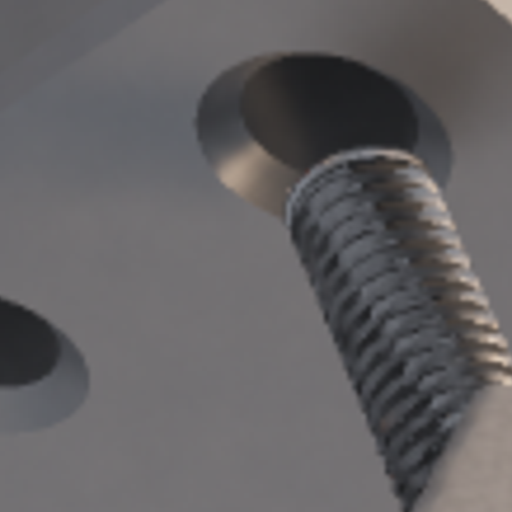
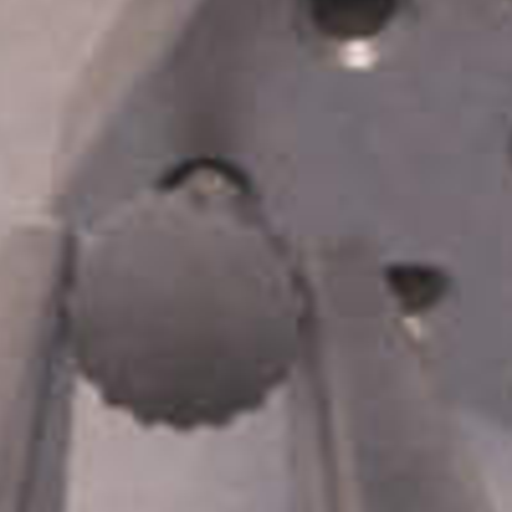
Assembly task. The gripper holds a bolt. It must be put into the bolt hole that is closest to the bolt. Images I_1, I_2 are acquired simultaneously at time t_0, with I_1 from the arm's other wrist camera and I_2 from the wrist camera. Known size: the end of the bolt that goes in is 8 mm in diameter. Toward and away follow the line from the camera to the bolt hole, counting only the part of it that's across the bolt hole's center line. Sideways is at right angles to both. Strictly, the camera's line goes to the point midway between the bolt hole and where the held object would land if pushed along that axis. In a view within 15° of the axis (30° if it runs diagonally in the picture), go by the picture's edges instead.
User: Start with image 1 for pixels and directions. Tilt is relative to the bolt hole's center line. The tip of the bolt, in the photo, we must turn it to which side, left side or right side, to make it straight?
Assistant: right

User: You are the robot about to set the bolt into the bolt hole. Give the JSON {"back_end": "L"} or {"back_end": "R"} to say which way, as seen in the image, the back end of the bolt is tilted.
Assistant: {"back_end": "R"}

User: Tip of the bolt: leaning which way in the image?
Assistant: Left

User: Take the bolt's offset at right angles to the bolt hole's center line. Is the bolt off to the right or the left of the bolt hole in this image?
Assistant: The right

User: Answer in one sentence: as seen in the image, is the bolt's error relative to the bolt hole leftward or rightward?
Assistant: Its error is rightward.

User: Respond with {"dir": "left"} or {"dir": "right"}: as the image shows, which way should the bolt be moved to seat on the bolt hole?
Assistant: {"dir": "left"}
